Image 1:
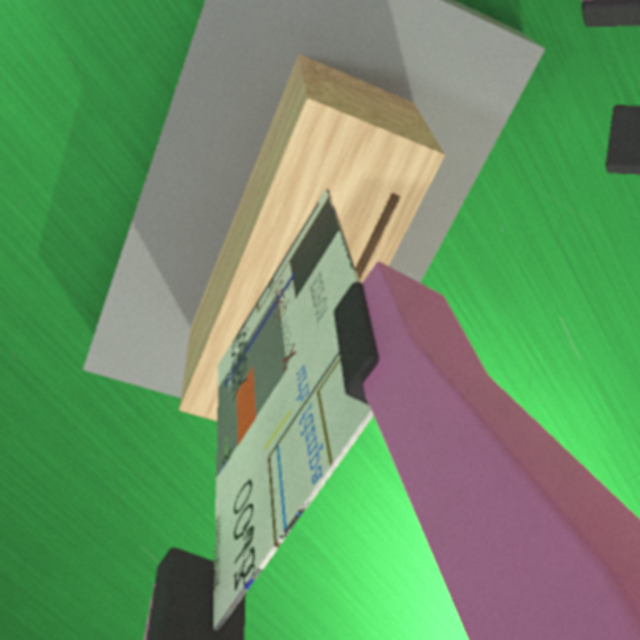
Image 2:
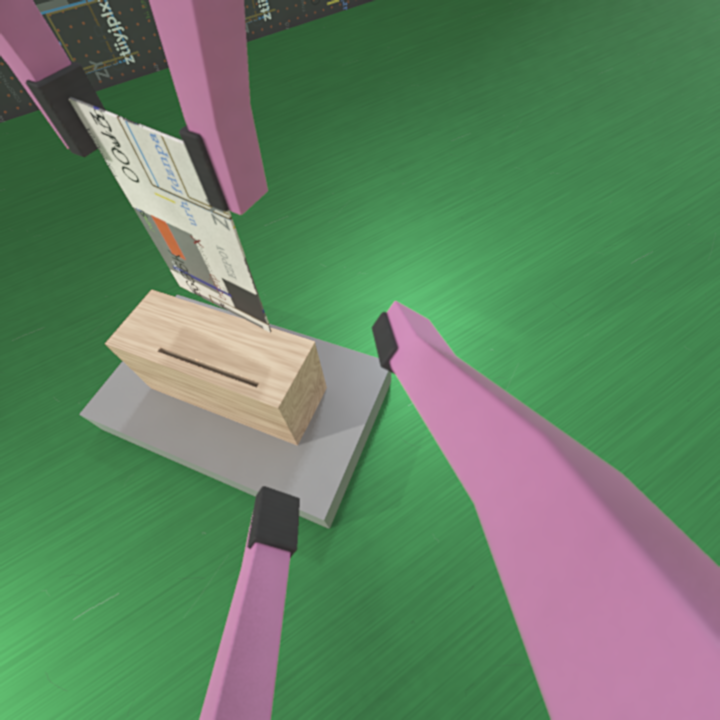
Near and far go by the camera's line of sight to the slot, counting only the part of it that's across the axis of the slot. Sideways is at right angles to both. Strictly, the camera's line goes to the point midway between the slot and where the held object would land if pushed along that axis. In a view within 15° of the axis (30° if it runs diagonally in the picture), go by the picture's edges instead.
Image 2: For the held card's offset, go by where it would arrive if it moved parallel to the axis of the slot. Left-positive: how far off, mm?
-20.5 mm
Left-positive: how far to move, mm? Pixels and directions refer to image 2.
20.5 mm
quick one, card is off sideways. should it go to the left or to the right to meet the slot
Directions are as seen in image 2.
to the left
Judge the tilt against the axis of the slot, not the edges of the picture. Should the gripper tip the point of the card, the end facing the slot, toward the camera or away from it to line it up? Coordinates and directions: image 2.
Toward the camera
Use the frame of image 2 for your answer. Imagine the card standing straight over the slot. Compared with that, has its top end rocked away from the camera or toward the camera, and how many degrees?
Toward the camera, 3 degrees.
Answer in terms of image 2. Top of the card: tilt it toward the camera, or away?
Away
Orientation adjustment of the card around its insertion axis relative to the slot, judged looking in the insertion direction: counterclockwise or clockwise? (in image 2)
counterclockwise
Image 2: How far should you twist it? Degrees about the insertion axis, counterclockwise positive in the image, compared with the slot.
+8
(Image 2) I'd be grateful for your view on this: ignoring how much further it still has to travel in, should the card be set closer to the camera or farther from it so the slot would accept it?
closer
